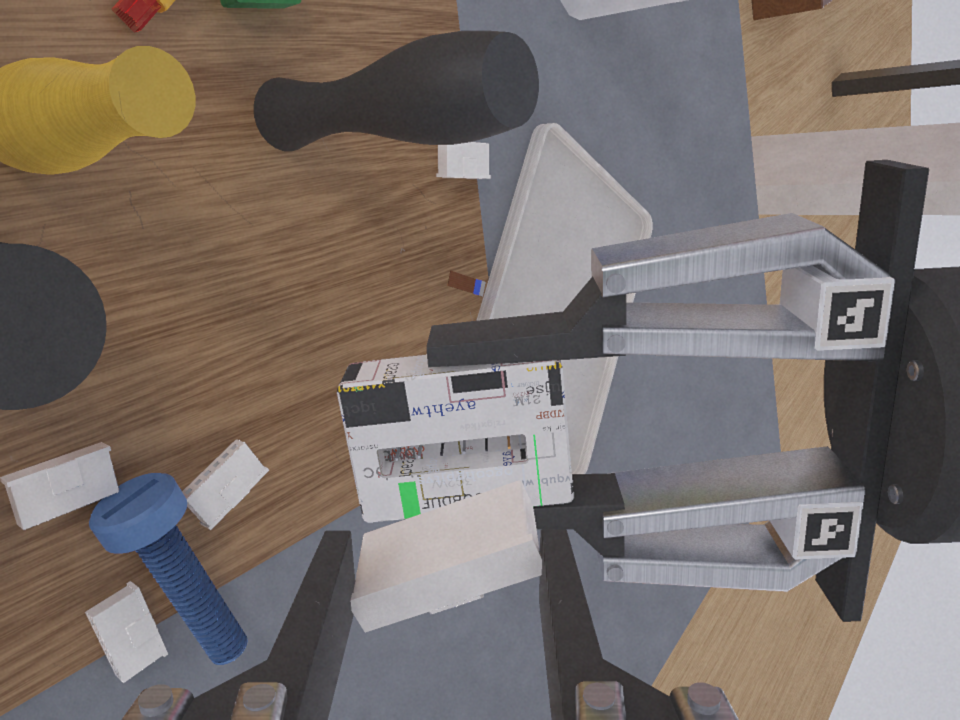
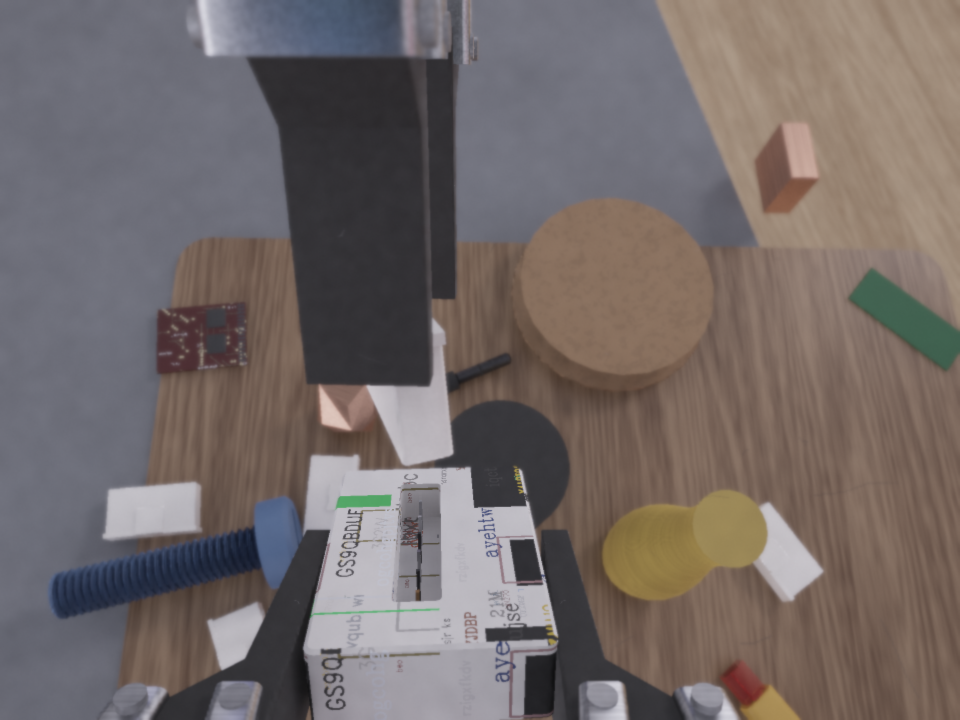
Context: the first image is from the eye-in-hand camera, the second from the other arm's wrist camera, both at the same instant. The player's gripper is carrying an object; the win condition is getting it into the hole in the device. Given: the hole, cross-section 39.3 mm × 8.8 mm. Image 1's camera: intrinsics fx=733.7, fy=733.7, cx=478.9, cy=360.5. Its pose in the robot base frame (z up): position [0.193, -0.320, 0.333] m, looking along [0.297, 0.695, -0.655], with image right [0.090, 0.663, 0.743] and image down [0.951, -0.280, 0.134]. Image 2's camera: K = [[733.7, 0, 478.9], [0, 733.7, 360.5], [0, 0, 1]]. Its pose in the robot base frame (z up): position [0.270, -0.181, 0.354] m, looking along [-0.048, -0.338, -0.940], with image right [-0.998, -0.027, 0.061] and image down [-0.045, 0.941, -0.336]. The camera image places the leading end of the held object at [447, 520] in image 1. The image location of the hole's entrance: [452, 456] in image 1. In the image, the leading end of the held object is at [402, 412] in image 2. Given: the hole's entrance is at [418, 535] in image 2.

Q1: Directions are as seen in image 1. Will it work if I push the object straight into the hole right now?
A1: No. Swing the object's back end 2° left and 4° towards the camera, pivoting on its leading end. Turn it 15° clockwise, as seen from its back end. Shift the object 2.2 mm towards the camera. Then slide it straight in.
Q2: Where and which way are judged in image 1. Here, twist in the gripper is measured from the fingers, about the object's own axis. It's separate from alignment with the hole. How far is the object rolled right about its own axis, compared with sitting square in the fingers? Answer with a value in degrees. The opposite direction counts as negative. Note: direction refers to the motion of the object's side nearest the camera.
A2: -21
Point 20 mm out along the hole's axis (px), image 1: [449, 496]
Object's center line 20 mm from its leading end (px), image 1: [446, 581]
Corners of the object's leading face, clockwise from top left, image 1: [362, 533], [520, 478], [533, 507], [378, 560]
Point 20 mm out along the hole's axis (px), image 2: [415, 445]
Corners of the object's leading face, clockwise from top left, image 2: [362, 377], [402, 369], [454, 455], [403, 467]
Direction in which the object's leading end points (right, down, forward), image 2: [0.07, 0.92, 0.39]
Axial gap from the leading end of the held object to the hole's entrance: 26.8 mm
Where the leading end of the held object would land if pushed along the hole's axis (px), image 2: [407, 534]
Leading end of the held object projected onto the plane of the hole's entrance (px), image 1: [452, 463]
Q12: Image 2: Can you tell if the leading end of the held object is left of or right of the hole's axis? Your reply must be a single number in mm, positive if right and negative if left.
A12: -2.1
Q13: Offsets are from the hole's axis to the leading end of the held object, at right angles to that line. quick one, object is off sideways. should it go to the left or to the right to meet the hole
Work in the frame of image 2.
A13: to the right
